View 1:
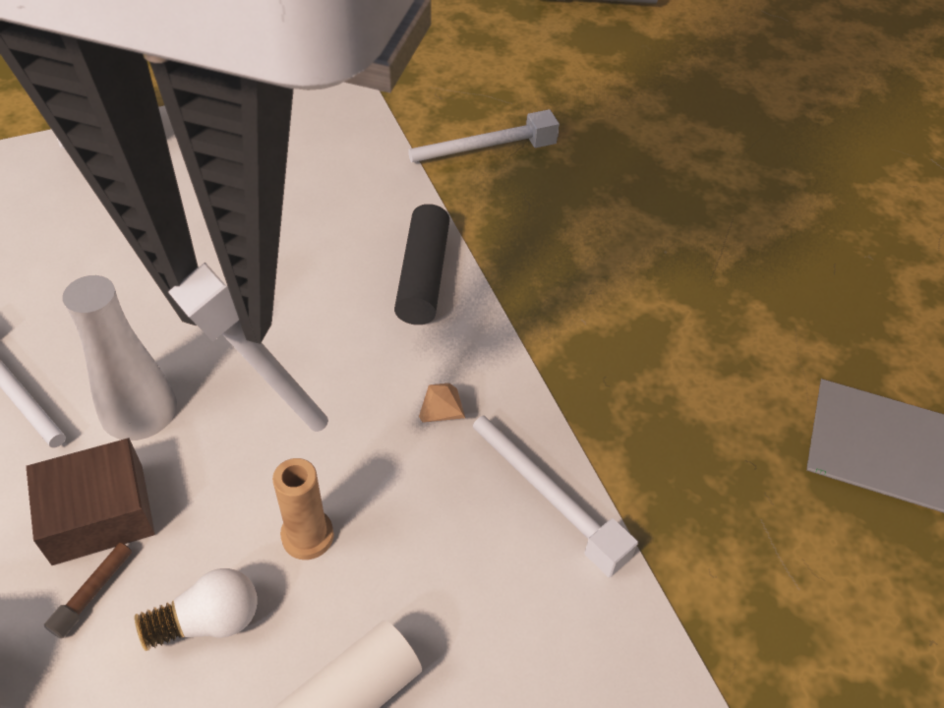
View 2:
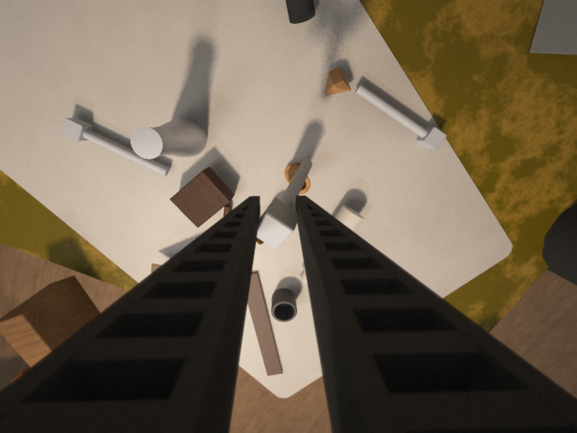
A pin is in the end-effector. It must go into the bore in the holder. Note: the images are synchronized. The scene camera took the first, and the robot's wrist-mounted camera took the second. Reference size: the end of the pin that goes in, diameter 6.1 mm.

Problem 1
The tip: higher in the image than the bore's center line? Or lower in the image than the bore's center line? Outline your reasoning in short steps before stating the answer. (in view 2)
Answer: Tip at (306,164), bore at (300,184)
Gap along the axis ≈ 10.5 mm
Pushed straight in, it lands at (305,161)
Its miss has a component of 22.8 px up in the image
Scale that way ≈ 1.61 px/mm
Offset = 22.8 / 1.61 = 14.2 mm
=> Higher
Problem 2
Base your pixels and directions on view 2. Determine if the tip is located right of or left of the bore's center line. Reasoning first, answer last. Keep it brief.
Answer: Tip at (306,164), bore at (300,184)
Gap along the axis ≈ 10.5 mm
Pushed straight in, it lands at (305,161)
Its miss has a component of 4.4 px right
Scale that way ≈ 1.62 px/mm
Offset = 4.4 / 1.62 = 2.7 mm
=> Right
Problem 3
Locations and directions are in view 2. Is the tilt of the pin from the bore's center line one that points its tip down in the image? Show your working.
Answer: Tip at (306,164)
50 mm back along its center line: (286,204)
If it were straight, that would be at (321,182)
The difference has a component of 23.1 px down in the image
At about 2.44 px/mm, that's 23.1 / 2.44 = 9.5 mm
Its tail end leans asin(9.5 / 50) = 11° that way, so its tip points up in the image
=> No
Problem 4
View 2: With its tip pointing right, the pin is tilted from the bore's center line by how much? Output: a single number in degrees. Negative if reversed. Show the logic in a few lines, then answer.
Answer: Tip at (306,164)
50 mm back along its center line: (286,204)
If it were straight, that would be at (321,182)
The difference has a component of 33.6 px left
At about 2.5 px/mm, that's 33.6 / 2.5 = 13.4 mm
Its tail end leans asin(13.4 / 50) = 16° that way, so its tip points right
=> 16
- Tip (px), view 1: (318,422)
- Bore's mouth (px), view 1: (294,476)
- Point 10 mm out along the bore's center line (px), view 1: (290,458)
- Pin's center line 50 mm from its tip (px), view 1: (239,334)
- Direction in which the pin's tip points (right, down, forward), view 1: [0.28, 0.51, 0.81]
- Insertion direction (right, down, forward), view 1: [-0.04, 0.61, 0.79]
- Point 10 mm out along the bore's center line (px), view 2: (301,188)
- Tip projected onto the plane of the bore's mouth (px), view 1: (322,441)
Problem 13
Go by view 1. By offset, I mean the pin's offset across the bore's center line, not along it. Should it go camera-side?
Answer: Yes.
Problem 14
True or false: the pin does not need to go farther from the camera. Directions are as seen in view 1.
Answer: True
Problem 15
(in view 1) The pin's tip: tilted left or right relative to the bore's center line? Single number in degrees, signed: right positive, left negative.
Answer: 19
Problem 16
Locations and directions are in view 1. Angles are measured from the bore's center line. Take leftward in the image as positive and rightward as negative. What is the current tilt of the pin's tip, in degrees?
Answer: -19°
